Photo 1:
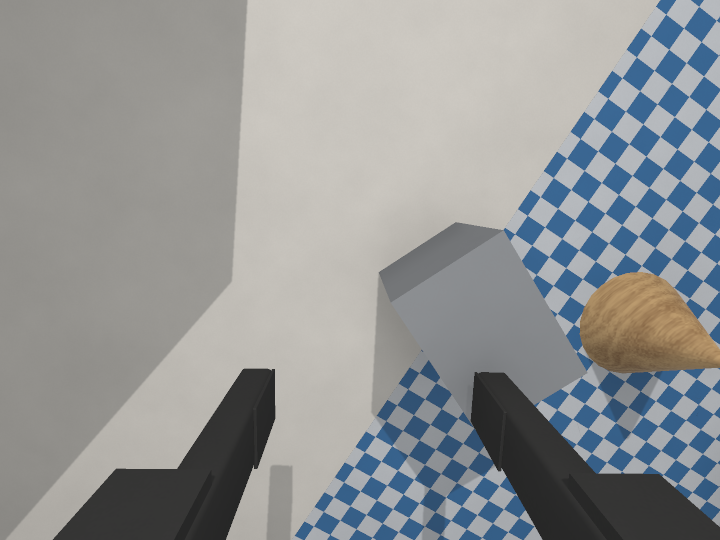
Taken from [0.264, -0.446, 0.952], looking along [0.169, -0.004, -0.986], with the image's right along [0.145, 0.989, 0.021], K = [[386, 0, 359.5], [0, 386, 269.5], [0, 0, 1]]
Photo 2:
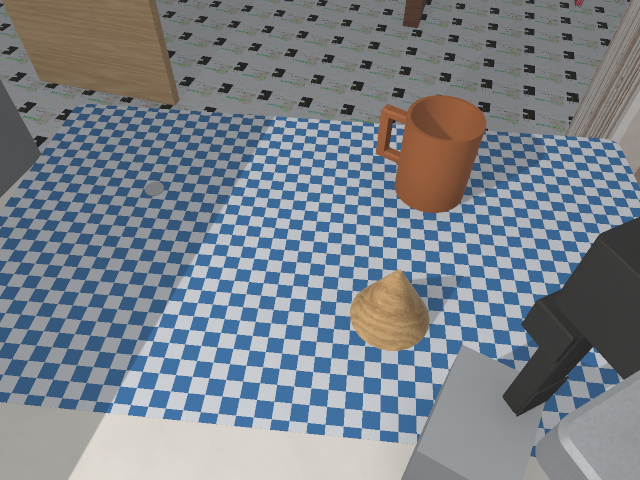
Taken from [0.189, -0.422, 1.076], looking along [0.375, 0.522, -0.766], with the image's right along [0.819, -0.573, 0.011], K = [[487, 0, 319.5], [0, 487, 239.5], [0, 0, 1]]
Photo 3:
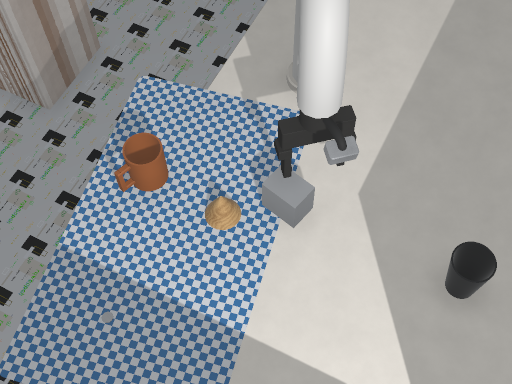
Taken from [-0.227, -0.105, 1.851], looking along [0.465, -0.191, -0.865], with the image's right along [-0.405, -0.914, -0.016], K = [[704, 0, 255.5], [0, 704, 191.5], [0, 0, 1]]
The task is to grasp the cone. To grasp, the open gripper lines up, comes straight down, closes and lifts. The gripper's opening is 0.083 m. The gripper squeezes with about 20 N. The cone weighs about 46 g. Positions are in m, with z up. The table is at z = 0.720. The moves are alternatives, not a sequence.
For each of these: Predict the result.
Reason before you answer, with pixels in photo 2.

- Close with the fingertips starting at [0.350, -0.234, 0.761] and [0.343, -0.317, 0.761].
Open fingertips: [345, 256] and [405, 335]
Their height above the table: 0.041 m
Way in: clear.
The fingers overlap it by 0.011 m from their tips.
They meet a corner or a slope.
That's too steep for friction to hold.
Answer: It slips out as the fingers close.

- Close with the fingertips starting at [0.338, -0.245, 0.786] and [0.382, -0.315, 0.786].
Open fingertips: [342, 252] and [449, 287]
Their height above the table: 0.066 m
Way in: clear.
Between the pads: nothing. They close 0.004 m short of it.
Answer: The fingers miss it, and close on air.
